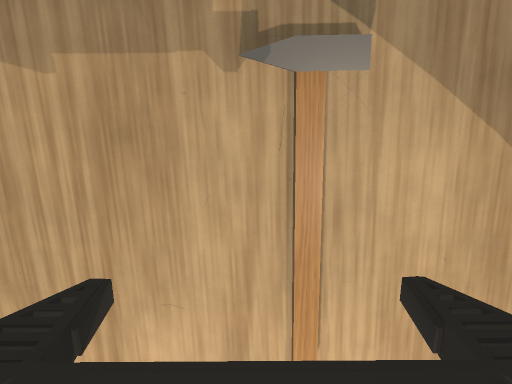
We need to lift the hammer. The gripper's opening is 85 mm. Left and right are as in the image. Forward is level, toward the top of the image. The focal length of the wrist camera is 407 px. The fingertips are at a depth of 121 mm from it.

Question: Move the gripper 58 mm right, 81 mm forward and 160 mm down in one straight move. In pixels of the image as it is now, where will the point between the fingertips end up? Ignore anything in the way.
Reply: (350, 37)

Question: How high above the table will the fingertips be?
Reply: 11 mm

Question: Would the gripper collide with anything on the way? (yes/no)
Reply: yes

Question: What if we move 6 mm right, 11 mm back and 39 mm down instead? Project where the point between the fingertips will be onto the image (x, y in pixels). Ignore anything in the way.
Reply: (271, 262)

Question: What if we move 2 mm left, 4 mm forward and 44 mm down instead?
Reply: (252, 222)

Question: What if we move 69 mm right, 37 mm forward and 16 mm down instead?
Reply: (480, 156)

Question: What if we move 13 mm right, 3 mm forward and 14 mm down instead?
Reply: (297, 258)
